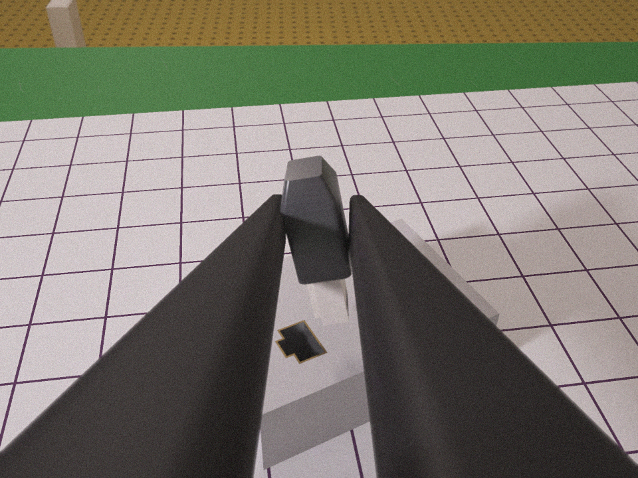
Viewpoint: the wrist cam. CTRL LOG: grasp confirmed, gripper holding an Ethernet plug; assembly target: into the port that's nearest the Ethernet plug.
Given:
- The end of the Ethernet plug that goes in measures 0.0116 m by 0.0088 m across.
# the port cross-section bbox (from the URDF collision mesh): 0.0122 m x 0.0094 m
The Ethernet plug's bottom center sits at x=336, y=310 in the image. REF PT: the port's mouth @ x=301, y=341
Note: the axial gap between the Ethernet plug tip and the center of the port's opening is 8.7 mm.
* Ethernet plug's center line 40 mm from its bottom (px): x=305, y=174
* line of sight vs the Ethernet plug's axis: 52.2 degrees
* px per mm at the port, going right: 3.8
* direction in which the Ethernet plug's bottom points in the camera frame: [0.19, 0.83, 0.52]
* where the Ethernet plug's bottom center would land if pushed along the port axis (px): x=335, y=333

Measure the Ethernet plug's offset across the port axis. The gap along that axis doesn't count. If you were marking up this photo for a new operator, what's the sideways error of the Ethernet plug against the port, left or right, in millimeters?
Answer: Right, 9 mm

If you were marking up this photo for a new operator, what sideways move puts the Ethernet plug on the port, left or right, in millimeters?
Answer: Left, 9 mm

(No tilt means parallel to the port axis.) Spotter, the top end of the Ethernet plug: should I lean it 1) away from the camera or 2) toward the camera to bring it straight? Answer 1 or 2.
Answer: 2

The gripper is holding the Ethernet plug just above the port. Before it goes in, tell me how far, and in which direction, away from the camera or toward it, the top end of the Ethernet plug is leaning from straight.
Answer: 6.8 degrees, away from the camera

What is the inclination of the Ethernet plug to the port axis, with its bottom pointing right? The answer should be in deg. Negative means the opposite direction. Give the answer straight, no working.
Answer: 11.3

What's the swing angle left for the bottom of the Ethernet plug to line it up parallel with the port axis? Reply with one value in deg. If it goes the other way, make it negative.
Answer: 11.3

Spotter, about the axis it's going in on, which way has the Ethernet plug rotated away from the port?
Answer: Clockwise

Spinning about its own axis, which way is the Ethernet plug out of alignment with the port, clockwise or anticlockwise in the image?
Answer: It's out clockwise.
